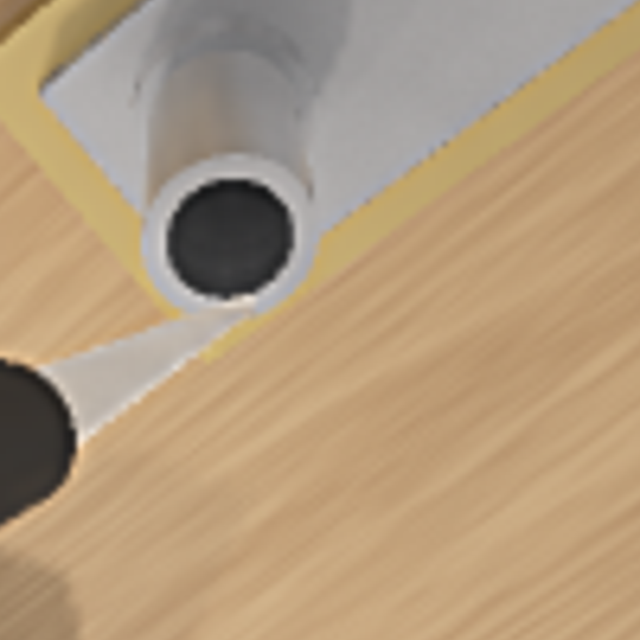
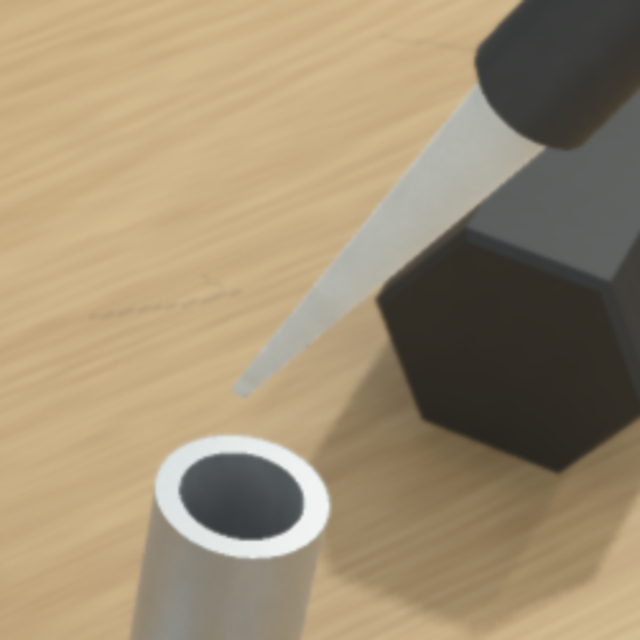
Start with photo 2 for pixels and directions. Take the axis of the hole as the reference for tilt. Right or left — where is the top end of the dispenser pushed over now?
It is pushed over to the right.

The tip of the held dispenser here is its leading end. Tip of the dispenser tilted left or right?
Left

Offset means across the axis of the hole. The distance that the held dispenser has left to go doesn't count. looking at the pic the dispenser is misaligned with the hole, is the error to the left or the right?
to the left

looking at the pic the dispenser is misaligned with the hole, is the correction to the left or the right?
to the right

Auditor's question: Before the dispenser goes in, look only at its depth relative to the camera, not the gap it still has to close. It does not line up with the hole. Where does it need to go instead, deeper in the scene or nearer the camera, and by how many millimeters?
Nearer the camera, 3.1 mm

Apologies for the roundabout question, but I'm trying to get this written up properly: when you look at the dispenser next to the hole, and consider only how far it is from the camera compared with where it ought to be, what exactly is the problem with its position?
It's too far from the camera

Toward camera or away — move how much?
3.1 mm toward the camera.
